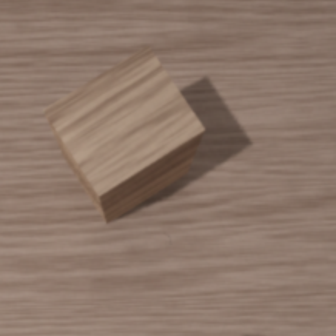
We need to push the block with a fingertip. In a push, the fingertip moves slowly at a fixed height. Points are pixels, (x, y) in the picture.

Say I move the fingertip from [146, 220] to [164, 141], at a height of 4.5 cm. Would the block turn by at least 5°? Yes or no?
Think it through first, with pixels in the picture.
In the picture, it goes mostly up.
The center of mass is at [124, 145]. Projected to the push's height, it's at [124, 135].
The push's line passes right of the center of mass.
Pushing up, right of the center of mass, turns it counterclockwise.
Answer: Yes
